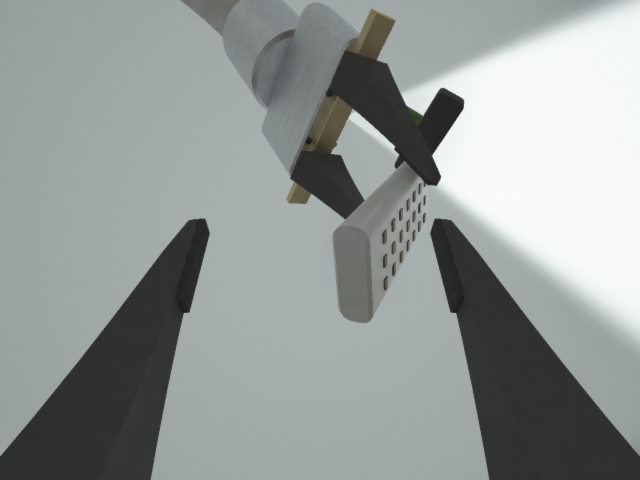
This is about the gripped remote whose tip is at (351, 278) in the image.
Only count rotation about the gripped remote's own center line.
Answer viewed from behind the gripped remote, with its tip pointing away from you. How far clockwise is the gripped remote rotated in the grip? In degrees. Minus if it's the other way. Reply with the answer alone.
32

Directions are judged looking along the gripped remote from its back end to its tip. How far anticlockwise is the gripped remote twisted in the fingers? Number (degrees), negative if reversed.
-32

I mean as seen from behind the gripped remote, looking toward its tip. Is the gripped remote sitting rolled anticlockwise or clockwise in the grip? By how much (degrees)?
32 deg clockwise
